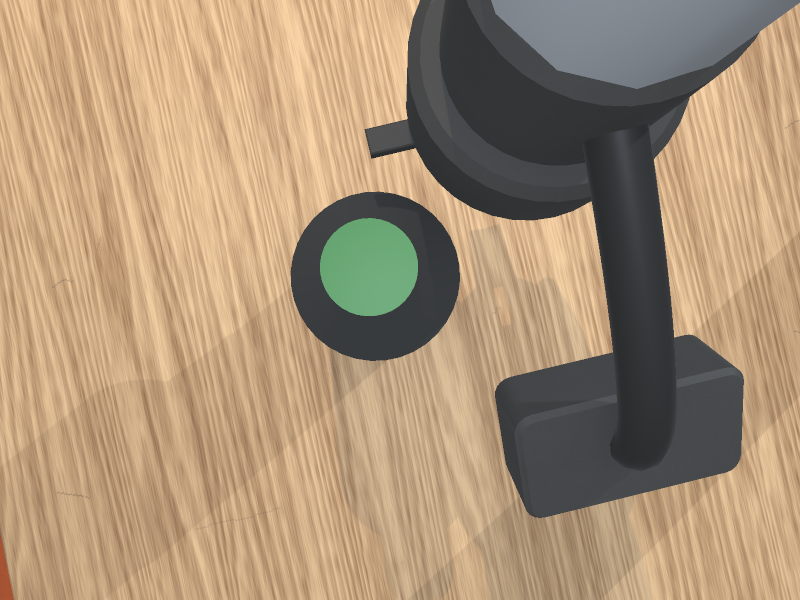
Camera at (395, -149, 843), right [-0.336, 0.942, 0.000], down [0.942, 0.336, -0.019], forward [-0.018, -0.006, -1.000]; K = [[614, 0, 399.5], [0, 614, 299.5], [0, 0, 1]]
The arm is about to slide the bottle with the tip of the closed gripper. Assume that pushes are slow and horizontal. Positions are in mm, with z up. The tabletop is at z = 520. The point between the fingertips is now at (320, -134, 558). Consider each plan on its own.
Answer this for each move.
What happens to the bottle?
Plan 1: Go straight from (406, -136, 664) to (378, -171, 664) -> It starts to tip over.
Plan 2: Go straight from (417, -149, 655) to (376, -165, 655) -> It starts to tip over.
